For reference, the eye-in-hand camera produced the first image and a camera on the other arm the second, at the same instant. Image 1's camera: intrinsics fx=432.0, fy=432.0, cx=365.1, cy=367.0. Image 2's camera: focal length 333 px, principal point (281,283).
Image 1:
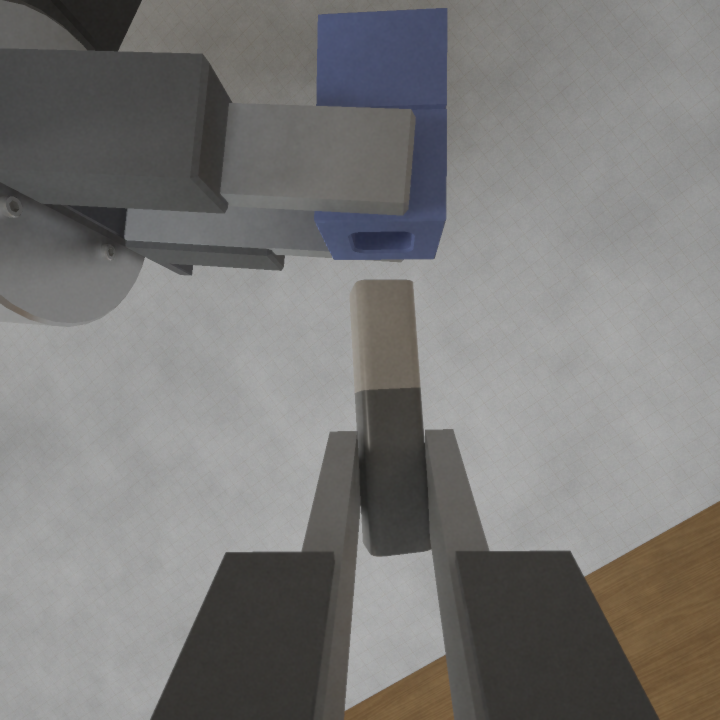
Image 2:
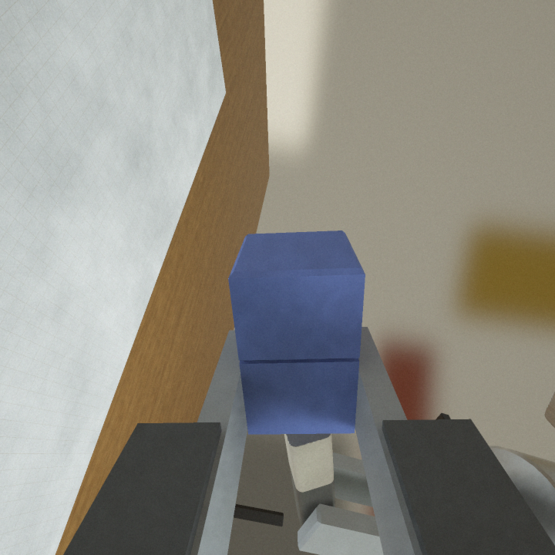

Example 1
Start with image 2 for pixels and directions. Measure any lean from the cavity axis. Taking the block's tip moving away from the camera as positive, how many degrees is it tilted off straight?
-4.3°
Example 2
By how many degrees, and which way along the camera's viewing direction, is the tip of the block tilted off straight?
4.3° toward the camera
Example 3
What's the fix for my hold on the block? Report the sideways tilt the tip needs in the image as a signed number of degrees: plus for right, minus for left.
3.5°
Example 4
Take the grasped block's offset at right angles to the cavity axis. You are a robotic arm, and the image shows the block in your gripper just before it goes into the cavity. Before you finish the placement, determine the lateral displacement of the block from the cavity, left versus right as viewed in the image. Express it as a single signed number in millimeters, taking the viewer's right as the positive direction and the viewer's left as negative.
+1.6 mm
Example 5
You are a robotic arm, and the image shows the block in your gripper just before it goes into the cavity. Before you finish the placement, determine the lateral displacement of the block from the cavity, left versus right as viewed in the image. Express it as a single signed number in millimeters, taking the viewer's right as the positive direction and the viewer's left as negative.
+1.6 mm
